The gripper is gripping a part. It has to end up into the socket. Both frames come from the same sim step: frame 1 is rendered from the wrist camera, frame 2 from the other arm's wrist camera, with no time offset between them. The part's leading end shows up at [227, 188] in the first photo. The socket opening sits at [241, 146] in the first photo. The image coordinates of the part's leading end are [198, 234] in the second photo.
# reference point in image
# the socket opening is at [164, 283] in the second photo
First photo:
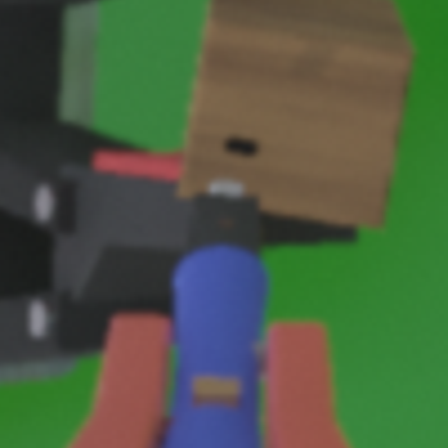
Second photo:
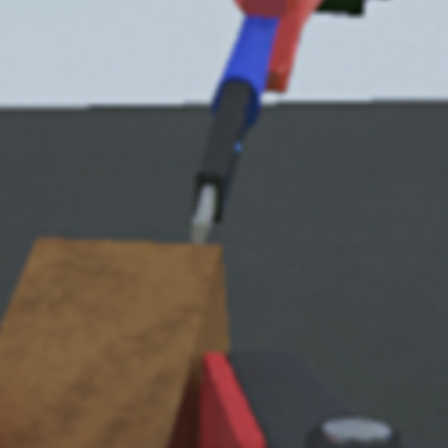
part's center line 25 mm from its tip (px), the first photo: [222, 276]
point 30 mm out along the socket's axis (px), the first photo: [238, 241]
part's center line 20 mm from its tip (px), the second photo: [227, 133]
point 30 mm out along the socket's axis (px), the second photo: [212, 128]
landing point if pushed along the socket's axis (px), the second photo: [185, 277]
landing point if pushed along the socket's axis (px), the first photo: [228, 166]
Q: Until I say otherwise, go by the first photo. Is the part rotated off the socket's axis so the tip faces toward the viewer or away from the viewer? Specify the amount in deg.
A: 0°
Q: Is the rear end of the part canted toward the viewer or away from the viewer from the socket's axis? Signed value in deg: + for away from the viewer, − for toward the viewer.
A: 0
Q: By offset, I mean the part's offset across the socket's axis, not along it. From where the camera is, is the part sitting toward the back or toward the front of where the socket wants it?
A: back
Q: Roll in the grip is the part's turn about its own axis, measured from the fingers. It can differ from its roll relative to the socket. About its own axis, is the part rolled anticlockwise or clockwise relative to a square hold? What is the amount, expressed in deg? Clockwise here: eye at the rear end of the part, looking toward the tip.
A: Can't tell exactly from this view: somewhere between 28° clockwise and 6° anticlockwise. I'd look again from closer, or from another side.
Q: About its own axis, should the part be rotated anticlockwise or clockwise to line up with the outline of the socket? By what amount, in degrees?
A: Hard to tell from this view: probably between 35° clockwise and 1° clockwise. I'd look again from closer, or from another side.
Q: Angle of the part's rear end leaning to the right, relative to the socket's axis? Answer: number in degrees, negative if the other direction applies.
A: 0
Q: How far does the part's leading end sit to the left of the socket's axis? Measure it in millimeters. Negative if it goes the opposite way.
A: 1.3
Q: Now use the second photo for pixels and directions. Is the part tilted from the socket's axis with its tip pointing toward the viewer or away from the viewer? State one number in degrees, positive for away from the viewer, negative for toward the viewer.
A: 0
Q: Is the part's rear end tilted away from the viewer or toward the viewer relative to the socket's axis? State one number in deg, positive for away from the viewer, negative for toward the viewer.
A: 0
